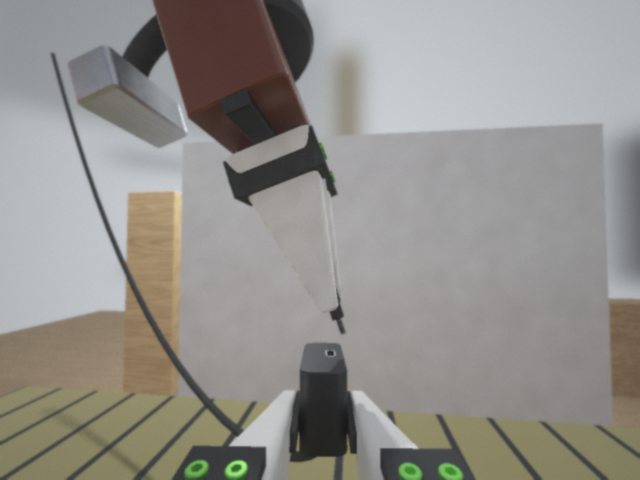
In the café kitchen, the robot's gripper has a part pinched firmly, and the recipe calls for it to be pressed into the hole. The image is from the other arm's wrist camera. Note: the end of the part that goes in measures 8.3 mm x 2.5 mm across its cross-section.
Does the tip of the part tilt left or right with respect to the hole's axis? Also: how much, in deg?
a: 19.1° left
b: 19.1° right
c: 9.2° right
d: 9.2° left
b

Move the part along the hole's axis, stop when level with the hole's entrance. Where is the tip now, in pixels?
[342, 350]

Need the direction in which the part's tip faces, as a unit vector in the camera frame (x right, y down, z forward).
[0.32, 0.94, -0.11]

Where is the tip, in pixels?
[342, 332]

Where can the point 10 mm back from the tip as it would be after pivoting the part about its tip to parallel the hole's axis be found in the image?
[342, 309]

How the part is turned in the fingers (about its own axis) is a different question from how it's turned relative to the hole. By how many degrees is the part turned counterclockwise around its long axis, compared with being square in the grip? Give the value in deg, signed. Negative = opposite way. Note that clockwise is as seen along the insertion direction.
9.7

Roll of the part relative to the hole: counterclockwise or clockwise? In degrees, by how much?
counterclockwise, 1.0°

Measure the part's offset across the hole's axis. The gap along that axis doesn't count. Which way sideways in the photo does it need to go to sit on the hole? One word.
left

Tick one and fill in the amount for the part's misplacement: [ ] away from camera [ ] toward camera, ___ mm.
Away from camera, 4.7 mm

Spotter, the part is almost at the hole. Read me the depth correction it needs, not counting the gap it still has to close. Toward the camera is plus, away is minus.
+4.7 mm

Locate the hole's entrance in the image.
[330, 353]

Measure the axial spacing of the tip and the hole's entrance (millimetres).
8.0 mm

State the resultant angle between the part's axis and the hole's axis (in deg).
19.1°
